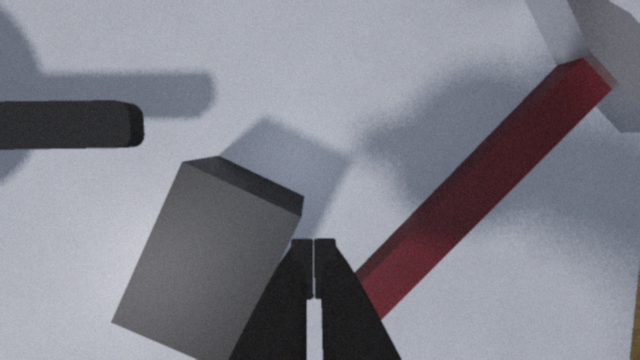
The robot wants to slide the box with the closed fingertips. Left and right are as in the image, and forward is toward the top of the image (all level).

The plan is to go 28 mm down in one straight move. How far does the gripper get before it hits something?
All the way
